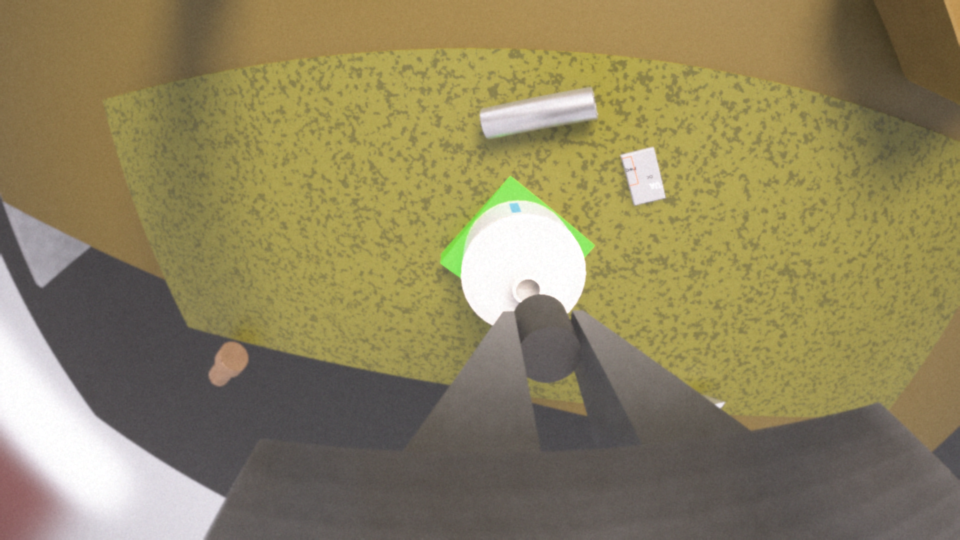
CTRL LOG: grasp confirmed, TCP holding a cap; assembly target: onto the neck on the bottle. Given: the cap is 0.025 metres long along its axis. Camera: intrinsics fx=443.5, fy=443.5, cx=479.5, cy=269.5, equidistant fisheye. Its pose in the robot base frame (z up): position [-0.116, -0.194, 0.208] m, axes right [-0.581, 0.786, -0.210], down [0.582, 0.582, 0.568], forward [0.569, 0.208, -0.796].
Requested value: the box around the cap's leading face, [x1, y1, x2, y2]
[511, 293, 567, 343]
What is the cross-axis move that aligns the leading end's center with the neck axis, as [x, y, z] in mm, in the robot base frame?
[3.5, 2.9, 1.3]
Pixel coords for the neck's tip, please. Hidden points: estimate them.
(528,290)
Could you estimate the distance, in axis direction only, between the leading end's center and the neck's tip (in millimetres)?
38 mm
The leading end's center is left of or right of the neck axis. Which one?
Right
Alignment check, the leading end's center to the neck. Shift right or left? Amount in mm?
Left, 1 mm
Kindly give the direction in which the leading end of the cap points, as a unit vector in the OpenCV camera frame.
[0.00, -0.34, 0.94]
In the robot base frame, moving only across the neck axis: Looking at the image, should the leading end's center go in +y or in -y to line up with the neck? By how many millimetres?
+y, 3 mm
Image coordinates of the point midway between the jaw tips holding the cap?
(541,330)
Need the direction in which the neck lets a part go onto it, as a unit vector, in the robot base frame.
[0.34, 0.00, -0.94]
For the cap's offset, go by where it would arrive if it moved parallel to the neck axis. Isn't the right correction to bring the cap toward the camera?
No
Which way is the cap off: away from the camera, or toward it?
toward
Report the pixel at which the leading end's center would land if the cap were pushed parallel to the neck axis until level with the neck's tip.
(528,280)
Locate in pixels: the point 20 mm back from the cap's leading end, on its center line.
(547,348)
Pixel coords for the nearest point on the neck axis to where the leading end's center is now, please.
(538,331)
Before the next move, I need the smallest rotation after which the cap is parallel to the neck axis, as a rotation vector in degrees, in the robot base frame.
[0, 0, 0]
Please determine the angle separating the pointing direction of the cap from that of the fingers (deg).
0°
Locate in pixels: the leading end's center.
(539,319)
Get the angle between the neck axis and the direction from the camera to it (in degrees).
23°
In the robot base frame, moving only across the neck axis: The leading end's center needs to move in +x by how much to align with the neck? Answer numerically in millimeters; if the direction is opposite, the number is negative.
+4
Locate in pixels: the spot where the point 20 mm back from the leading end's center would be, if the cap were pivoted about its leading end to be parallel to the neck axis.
(547,348)
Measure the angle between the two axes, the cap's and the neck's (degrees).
0°
